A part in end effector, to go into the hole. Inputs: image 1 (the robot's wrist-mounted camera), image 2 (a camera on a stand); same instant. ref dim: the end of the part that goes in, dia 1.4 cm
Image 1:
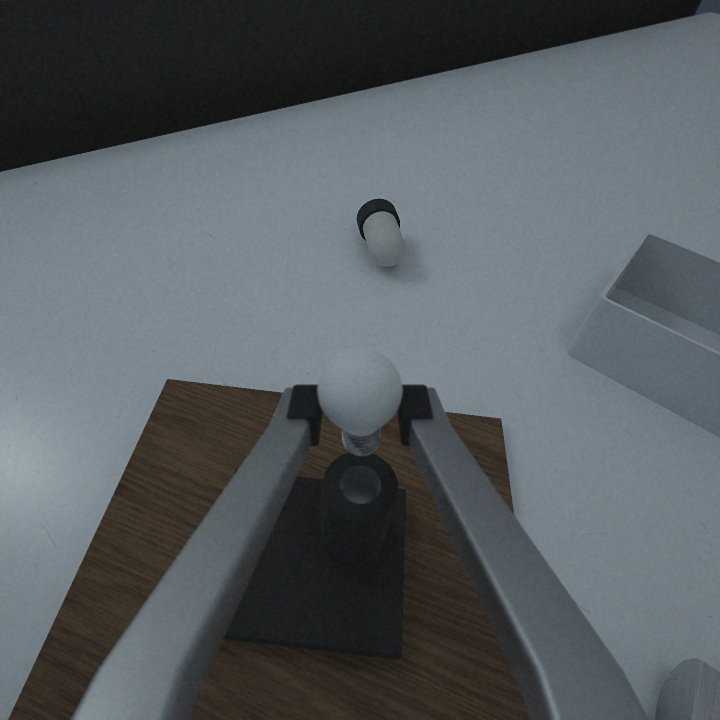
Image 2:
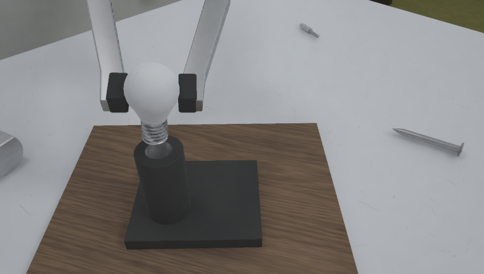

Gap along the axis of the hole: 17 mm
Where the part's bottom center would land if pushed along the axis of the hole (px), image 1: (357, 463)
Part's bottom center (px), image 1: (361, 440)
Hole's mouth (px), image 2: (158, 149)
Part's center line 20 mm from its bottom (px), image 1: (360, 408)
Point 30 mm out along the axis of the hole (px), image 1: (367, 442)
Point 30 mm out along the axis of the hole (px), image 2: (150, 108)
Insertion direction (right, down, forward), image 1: [-0.08, 0.66, 0.75]
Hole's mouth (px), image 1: (360, 484)
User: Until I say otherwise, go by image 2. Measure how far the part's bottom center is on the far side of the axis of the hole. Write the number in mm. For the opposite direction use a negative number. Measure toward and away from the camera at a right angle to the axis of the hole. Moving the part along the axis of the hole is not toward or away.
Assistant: -9
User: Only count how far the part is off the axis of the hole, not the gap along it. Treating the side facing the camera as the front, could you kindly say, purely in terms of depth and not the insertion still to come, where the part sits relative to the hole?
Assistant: In front of it
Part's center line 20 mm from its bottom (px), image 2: (153, 106)
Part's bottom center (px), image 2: (155, 137)
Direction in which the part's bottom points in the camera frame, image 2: [-0.10, 0.78, 0.62]
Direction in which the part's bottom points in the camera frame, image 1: [0.02, 0.65, 0.76]
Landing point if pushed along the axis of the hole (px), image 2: (159, 160)
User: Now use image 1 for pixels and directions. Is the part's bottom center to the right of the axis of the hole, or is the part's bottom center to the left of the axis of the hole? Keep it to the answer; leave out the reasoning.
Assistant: Left
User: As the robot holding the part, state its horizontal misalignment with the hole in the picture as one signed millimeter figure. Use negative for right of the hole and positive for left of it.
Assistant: +2 mm
